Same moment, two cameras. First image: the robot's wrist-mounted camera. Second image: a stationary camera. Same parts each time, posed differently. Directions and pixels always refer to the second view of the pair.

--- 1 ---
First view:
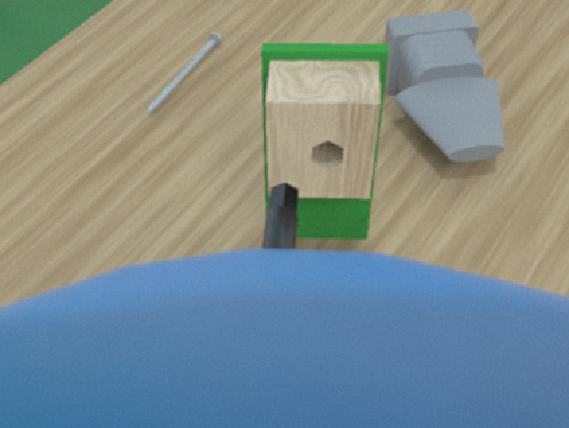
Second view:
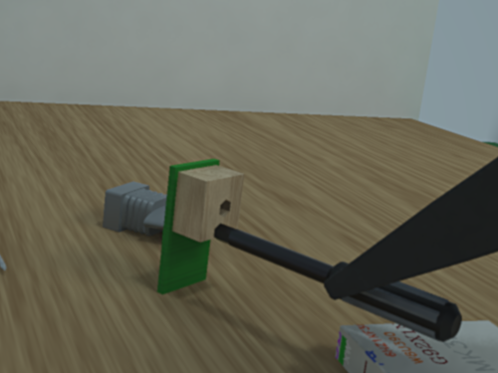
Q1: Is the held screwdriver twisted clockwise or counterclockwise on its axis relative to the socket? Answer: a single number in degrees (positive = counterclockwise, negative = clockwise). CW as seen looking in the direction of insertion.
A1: -3

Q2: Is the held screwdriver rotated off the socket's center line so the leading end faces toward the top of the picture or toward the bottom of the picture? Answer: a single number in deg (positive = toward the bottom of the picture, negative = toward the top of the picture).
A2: 0

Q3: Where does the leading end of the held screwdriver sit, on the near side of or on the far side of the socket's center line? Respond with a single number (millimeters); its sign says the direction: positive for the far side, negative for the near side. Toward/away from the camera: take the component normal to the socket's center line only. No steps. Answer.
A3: -7.2

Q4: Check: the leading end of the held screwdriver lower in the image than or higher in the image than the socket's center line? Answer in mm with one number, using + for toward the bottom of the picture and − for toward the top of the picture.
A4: 11.5

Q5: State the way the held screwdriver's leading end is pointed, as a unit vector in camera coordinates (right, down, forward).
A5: [-0.74, -0.22, 0.64]

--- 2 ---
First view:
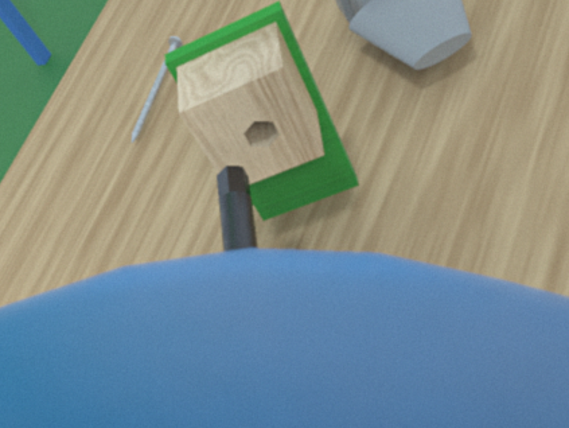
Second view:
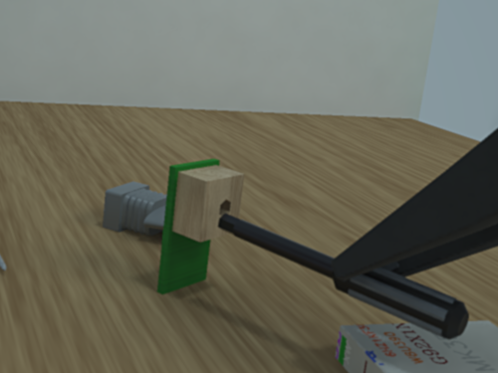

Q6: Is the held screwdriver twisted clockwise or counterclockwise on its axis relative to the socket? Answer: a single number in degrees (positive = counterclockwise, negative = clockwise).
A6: -3

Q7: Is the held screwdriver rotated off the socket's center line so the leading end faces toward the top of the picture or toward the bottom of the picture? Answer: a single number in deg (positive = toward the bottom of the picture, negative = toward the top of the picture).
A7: -2

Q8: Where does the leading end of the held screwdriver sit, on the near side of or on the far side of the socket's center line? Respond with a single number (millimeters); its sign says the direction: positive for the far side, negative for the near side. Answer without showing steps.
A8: -8.6

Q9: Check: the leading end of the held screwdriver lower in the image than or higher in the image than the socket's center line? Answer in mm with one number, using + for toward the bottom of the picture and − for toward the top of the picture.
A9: 6.2

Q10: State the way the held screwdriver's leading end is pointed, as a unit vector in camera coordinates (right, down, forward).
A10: [-0.75, -0.26, 0.61]
